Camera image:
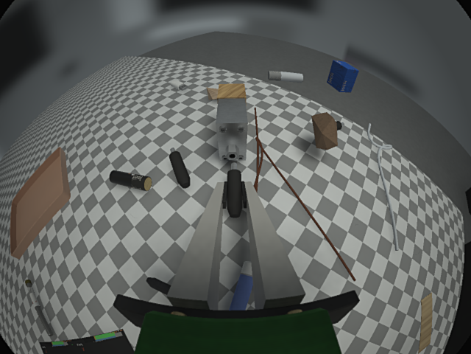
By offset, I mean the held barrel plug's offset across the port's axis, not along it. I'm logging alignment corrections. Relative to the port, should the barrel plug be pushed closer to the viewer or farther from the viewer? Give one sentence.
It should be pushed closer to the viewer.

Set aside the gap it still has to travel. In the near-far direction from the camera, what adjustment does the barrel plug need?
Move it nearer the camera.

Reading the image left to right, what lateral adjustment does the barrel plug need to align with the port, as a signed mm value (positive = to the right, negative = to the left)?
-2 mm
